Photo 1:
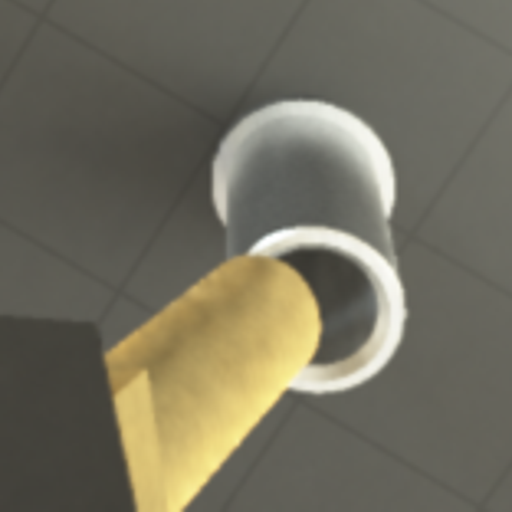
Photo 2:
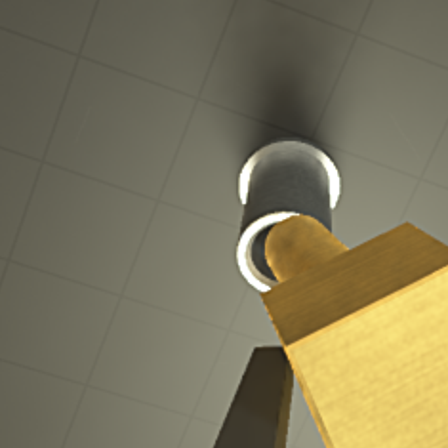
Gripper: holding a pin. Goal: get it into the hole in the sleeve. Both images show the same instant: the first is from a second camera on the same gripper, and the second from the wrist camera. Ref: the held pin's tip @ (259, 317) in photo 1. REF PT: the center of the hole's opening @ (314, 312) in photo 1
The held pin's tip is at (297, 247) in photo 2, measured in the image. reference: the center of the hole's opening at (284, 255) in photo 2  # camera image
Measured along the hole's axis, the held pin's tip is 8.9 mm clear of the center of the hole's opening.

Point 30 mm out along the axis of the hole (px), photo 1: (329, 472)
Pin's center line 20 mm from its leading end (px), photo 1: (203, 370)
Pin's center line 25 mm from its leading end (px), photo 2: (319, 273)
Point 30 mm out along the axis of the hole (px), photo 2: (279, 338)
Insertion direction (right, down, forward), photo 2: [-0.05, -0.32, 0.95]
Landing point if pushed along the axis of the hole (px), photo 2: (298, 226)
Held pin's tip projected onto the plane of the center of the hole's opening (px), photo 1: (258, 277)

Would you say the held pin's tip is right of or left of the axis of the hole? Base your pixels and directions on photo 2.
Right

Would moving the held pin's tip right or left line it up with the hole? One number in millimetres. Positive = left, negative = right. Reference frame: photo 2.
2.7

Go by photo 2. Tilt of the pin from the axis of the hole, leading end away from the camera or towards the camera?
Away

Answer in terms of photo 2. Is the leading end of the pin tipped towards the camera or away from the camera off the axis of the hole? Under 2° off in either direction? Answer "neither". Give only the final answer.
Away

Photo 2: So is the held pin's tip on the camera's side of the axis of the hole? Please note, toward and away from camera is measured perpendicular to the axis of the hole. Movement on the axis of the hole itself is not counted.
Yes

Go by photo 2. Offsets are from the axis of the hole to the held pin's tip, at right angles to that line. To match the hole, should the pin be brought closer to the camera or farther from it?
Farther

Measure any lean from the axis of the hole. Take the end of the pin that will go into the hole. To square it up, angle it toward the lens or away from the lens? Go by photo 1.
Toward the lens

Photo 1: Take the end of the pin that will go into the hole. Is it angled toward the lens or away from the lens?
Away from the lens

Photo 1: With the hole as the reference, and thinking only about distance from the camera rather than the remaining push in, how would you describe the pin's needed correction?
Further from the camera

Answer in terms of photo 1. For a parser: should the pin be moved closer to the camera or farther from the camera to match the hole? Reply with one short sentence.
It should be moved farther from the camera.

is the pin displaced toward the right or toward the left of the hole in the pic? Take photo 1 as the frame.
toward the left
